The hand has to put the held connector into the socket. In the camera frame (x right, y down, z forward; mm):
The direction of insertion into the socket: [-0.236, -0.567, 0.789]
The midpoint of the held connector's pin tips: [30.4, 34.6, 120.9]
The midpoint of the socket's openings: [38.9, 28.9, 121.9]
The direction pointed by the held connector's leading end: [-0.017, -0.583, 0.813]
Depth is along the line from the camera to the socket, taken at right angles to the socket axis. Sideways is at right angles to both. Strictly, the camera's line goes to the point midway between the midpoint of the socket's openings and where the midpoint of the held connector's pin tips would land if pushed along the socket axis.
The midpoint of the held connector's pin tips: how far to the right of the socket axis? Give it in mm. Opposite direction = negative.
-10.0

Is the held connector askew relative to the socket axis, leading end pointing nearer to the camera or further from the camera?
further

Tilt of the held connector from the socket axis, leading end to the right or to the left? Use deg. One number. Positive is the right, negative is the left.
11
